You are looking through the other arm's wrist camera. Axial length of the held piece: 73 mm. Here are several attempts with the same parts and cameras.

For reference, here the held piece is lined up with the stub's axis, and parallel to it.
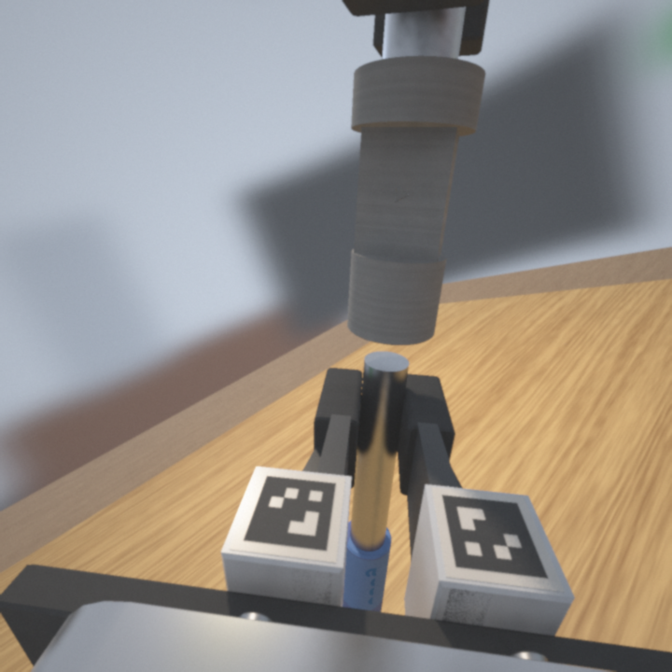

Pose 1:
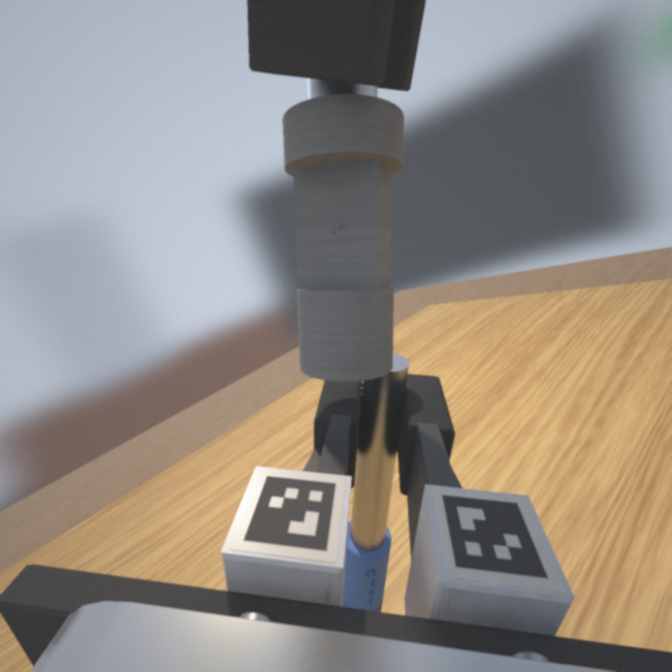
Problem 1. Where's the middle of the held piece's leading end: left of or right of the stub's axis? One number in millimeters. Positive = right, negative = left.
-9.8
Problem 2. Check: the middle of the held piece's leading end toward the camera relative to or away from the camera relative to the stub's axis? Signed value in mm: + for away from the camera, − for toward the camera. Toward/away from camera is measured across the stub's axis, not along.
-10.5
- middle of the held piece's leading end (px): (346, 367)

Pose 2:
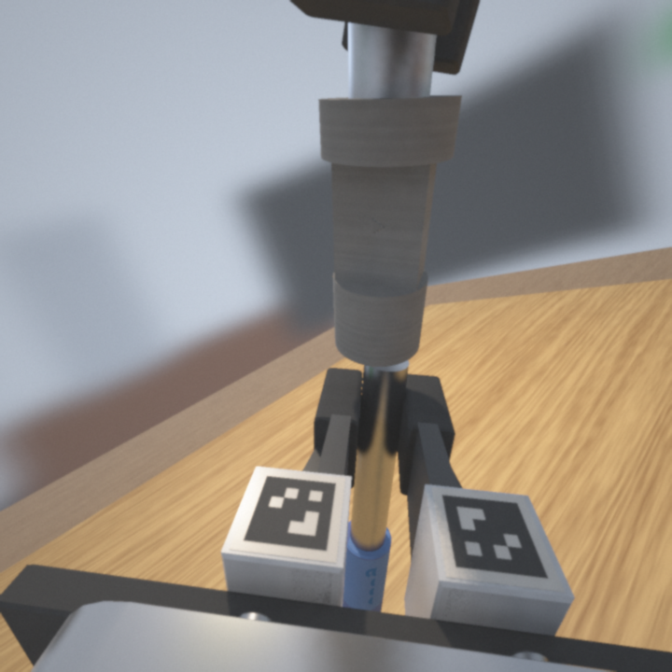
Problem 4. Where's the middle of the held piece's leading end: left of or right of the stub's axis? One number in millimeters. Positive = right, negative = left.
-3.0
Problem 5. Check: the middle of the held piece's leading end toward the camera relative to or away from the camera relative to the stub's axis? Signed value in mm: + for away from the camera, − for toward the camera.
0.7
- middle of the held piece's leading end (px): (376, 341)
